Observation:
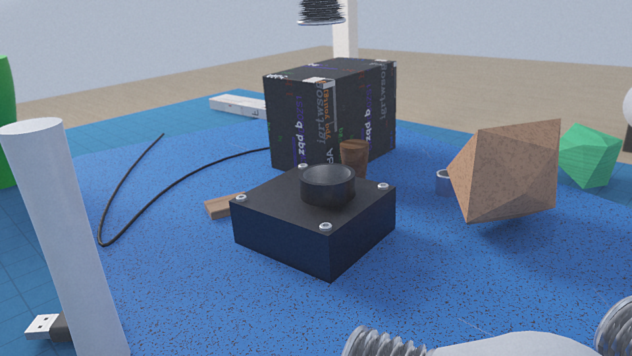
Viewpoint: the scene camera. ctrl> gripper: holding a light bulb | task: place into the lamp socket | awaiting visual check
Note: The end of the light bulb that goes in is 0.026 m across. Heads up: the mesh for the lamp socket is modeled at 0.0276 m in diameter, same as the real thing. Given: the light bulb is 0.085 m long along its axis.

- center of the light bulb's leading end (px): (321, 23)
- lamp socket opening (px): (326, 173)
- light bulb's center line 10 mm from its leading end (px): (320, 2)
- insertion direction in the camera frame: [0.06, 0.91, 0.40]
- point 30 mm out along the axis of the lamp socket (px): (324, 123)
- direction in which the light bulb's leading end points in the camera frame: [0.06, 0.92, 0.40]
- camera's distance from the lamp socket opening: 25.8 cm
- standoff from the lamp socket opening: 82 mm
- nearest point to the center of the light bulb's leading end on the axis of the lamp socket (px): (318, 23)
